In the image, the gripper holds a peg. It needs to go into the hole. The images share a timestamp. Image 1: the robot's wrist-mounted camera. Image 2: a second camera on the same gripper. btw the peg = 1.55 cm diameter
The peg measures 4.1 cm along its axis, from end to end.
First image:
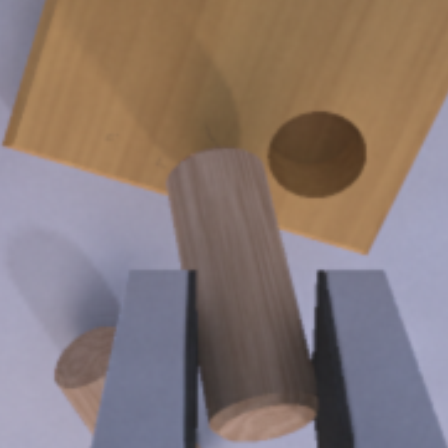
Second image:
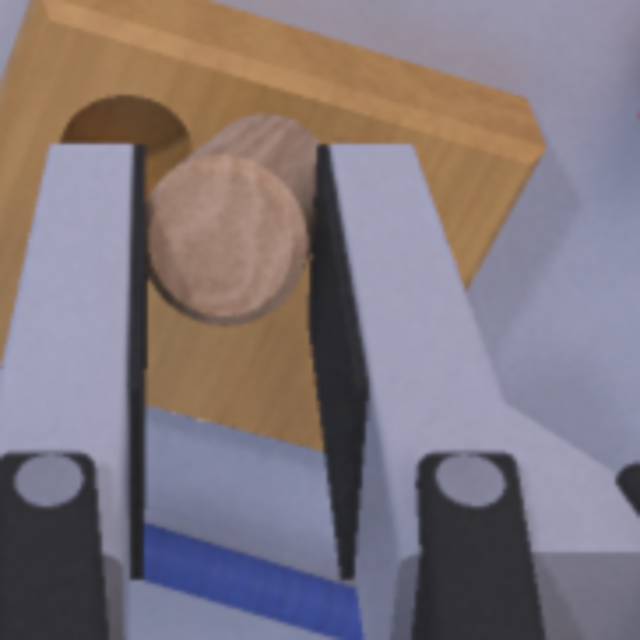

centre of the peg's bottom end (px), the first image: [214, 170]
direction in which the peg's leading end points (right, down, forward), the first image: [-0.17, -0.80, 0.58]
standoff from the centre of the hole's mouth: 5 mm
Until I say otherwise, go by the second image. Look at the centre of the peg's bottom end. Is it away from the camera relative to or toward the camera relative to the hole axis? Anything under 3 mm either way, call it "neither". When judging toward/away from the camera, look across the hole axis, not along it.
neither
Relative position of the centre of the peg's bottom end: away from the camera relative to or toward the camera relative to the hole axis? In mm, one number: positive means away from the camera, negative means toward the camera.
1
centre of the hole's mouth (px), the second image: [125, 151]
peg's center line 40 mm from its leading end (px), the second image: [221, 241]
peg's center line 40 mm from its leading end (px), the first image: [266, 419]
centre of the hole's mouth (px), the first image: [317, 155]
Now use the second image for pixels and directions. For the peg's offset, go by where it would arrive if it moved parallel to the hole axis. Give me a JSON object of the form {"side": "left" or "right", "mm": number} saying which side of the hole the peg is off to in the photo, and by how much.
{"side": "right", "mm": 17}
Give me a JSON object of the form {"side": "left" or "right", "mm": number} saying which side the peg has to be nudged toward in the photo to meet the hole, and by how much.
{"side": "left", "mm": 17}
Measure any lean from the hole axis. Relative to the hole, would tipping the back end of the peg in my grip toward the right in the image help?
Yes
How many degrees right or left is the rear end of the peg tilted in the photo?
9° left.
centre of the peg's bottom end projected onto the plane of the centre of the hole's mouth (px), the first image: [213, 154]
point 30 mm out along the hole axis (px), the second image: [119, 322]
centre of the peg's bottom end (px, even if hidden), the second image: [267, 179]
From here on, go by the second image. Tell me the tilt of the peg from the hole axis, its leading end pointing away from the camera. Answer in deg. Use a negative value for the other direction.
28
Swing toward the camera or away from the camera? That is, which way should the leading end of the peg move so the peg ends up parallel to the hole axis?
toward
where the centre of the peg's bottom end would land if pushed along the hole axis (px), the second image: [264, 152]
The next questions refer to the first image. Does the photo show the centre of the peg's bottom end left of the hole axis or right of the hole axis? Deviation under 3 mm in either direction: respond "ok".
left
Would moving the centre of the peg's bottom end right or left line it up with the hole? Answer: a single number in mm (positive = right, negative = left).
16
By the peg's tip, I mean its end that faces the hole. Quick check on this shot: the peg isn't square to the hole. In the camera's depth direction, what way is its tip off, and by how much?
Toward the camera, 29°
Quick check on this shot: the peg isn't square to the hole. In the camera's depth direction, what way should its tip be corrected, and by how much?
Away from the camera, 29°
